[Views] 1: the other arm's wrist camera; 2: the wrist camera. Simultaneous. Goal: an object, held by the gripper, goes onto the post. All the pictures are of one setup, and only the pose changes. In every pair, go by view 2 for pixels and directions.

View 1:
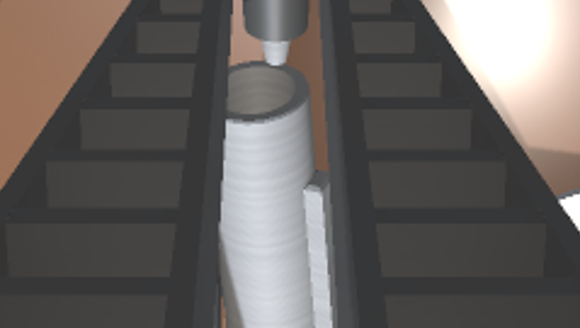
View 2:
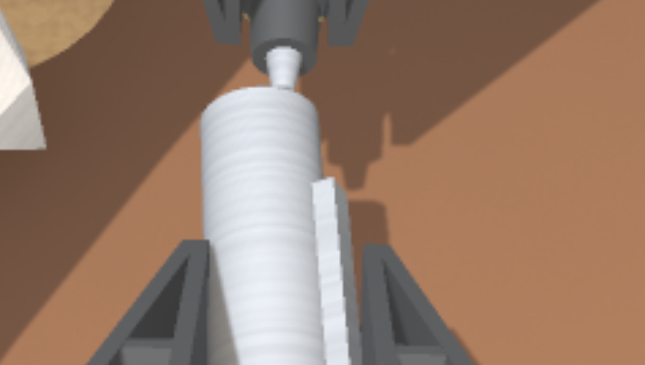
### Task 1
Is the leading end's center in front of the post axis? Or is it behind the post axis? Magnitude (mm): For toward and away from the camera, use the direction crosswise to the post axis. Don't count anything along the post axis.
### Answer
in front, 0.2 mm
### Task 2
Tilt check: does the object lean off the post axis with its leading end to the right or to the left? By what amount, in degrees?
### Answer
left, 4 deg
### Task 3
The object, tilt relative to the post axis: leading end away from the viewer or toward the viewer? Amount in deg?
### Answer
0 deg
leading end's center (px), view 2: (259, 120)
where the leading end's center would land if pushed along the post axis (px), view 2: (260, 90)

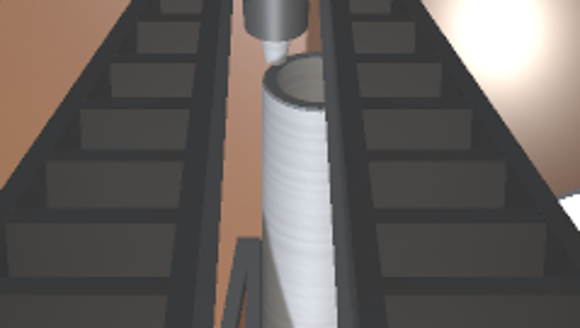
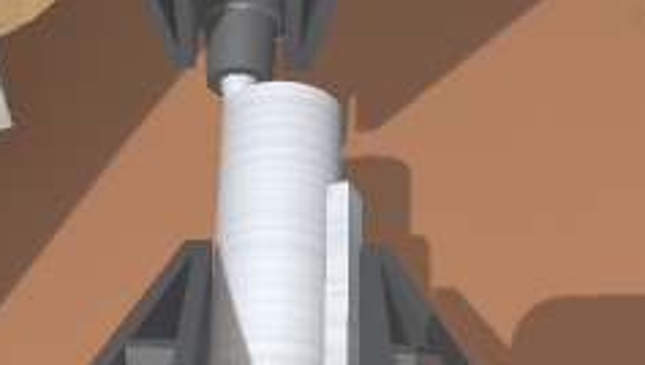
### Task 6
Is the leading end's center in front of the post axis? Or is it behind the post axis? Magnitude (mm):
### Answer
in front, 3.5 mm
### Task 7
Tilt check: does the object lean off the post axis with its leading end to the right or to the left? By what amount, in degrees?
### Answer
0 deg
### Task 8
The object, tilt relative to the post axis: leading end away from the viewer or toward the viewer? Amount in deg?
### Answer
away, 2 deg
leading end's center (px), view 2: (282, 111)
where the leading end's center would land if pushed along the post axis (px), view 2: (282, 106)

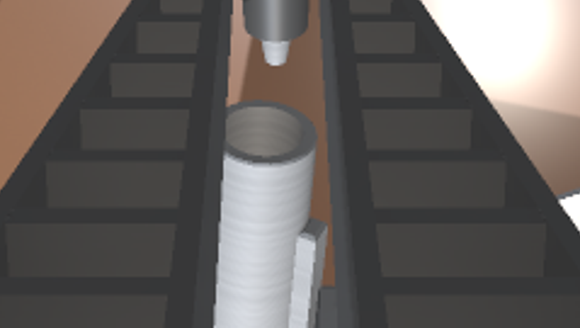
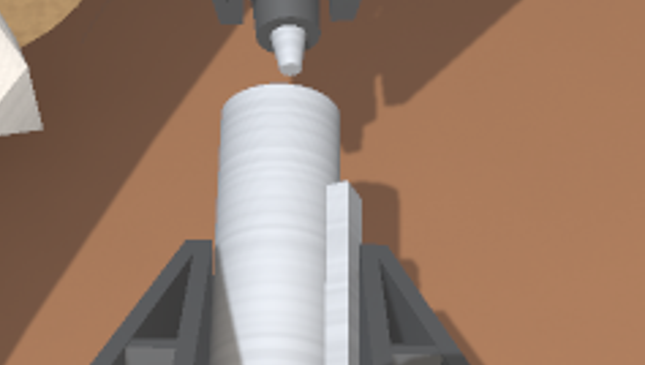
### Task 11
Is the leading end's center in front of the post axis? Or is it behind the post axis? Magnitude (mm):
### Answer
in front, 3.0 mm
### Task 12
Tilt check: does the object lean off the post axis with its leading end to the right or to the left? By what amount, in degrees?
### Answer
right, 4 deg
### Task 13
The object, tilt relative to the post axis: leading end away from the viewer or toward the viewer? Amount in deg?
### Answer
0 deg
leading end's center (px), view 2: (280, 115)
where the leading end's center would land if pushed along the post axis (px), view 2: (277, 55)
